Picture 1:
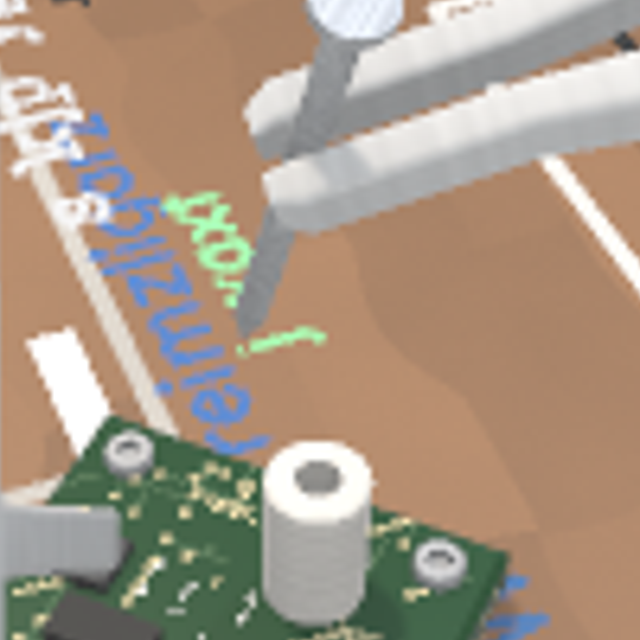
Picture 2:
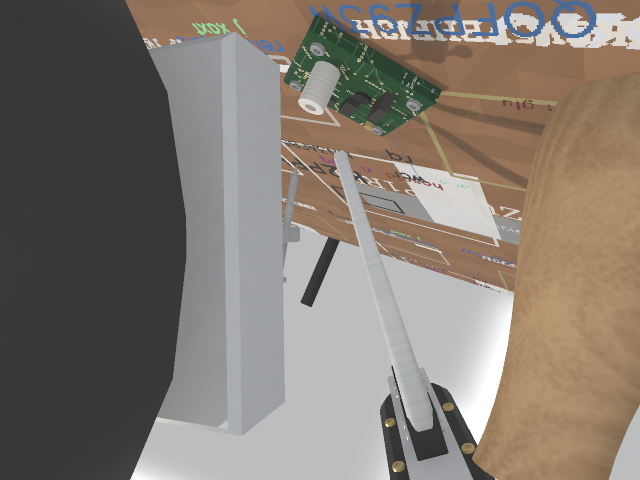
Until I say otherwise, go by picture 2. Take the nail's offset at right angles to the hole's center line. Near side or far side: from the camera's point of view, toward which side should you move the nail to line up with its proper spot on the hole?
Near side
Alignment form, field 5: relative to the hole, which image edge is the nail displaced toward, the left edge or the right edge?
Right edge
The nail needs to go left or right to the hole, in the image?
Left
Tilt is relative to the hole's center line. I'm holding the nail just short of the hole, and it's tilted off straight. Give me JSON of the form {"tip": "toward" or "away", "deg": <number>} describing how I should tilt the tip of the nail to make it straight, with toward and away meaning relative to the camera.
{"tip": "toward", "deg": 15}
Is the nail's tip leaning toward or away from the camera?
It's leaning away from the camera.
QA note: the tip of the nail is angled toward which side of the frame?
Left
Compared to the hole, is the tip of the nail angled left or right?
Left.
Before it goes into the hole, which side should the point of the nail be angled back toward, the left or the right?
It should be angled back toward the right.
